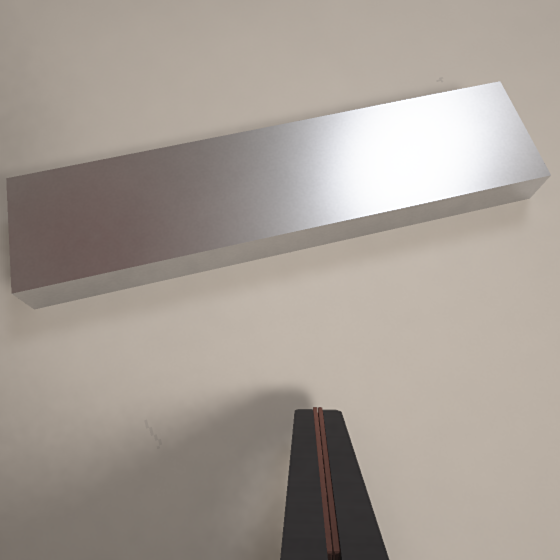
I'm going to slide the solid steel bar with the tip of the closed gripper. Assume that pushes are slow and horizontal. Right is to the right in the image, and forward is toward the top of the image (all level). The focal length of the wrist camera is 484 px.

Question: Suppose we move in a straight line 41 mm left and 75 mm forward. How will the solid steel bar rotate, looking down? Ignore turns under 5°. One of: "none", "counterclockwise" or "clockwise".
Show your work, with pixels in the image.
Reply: The push goes from [316, 420] to [177, 168].
In the image, it goes mostly up.
The center of mass is at [280, 188].
The push's line passes left of the center of mass.
Pushing up, left of the center of mass, turns it clockwise.
Answer: clockwise

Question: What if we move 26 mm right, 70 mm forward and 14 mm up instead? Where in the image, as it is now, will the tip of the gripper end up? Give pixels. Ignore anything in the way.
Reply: [406, 155]

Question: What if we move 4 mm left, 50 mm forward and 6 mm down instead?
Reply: [298, 250]
